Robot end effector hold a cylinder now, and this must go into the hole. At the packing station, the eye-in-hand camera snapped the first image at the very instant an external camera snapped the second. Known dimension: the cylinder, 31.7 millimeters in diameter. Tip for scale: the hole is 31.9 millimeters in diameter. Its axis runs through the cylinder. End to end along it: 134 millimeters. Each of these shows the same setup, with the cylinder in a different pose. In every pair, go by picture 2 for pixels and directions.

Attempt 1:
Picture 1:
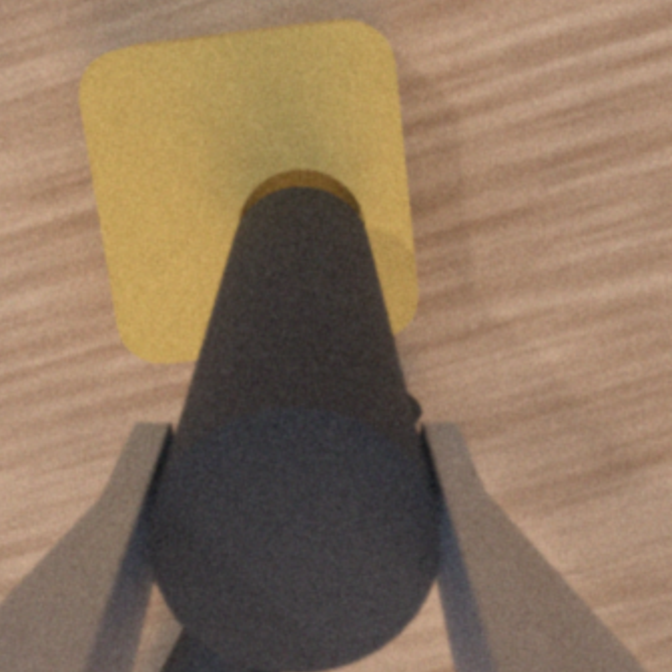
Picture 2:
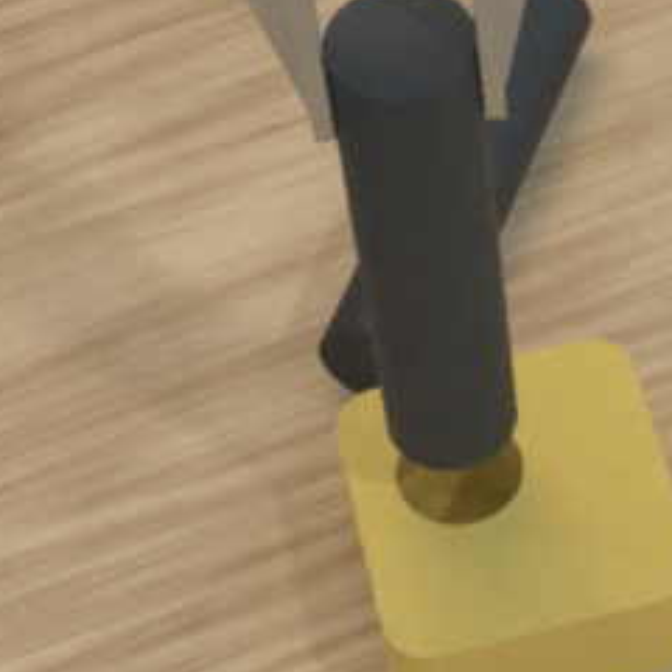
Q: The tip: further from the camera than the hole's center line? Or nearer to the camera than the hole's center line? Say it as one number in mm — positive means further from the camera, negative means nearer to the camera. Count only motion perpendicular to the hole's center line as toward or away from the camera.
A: 0.0

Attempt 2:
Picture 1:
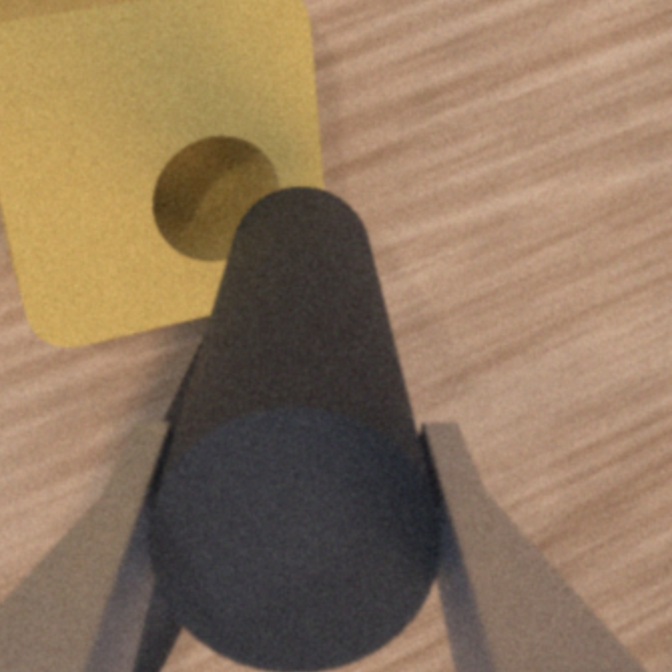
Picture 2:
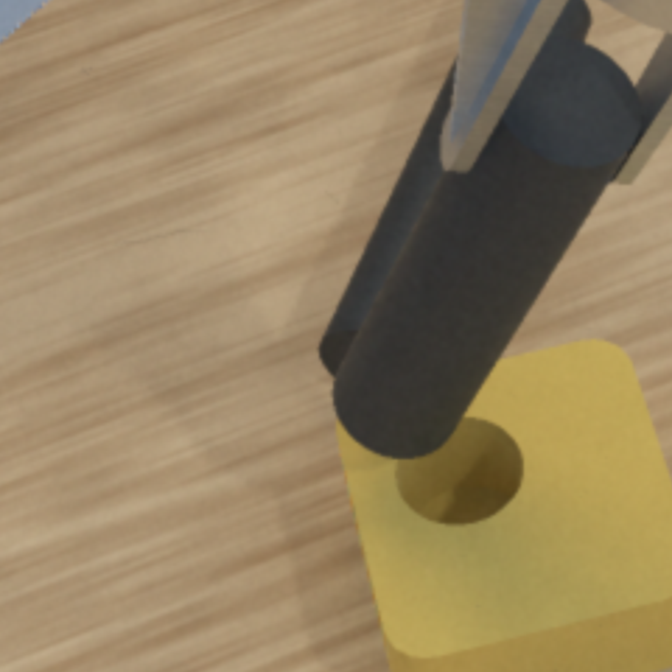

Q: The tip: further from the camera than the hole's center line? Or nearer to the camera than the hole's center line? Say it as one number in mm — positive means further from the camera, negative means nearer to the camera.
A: 6.5

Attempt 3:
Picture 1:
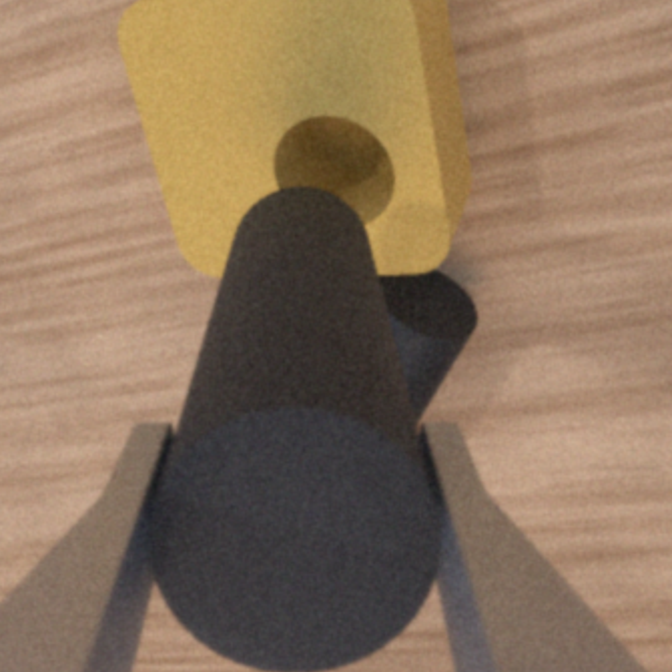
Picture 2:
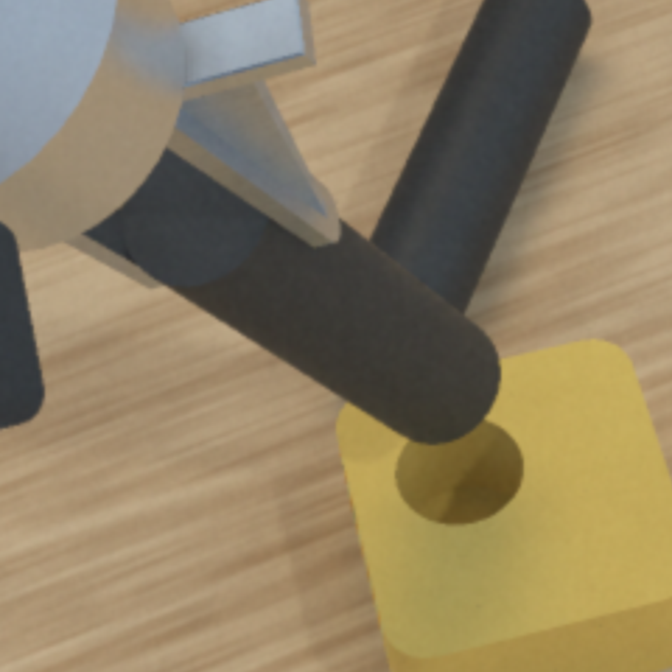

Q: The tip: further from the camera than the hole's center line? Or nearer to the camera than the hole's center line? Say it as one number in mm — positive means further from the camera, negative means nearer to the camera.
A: 3.0
